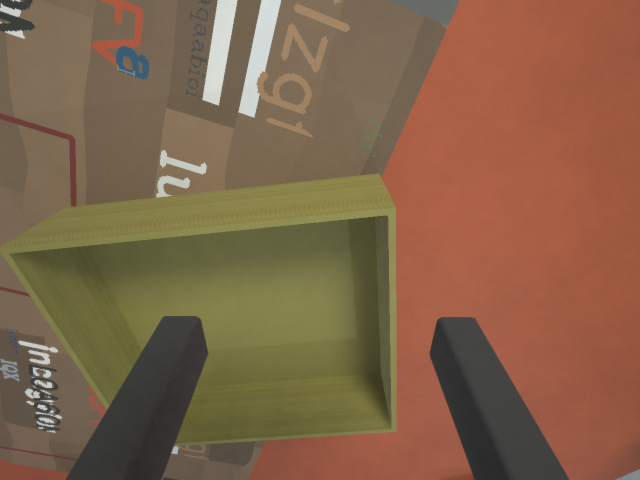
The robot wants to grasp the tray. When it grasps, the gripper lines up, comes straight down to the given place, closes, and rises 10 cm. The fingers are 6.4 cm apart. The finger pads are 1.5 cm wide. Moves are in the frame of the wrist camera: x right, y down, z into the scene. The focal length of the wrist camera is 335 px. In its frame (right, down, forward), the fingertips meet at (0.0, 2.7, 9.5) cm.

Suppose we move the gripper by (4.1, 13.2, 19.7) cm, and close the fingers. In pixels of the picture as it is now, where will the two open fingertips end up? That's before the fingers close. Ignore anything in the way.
(329, 422) and (403, 422)

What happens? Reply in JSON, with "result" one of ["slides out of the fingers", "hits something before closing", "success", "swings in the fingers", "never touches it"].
{"result": "never touches it"}

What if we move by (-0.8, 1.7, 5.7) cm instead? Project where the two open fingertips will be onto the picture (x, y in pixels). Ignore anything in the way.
(231, 335) and (372, 336)

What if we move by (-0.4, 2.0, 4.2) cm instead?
(230, 355) and (387, 356)

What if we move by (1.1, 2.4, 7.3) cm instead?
(277, 341) and (405, 341)

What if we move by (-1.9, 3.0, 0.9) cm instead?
(154, 422) and (360, 422)
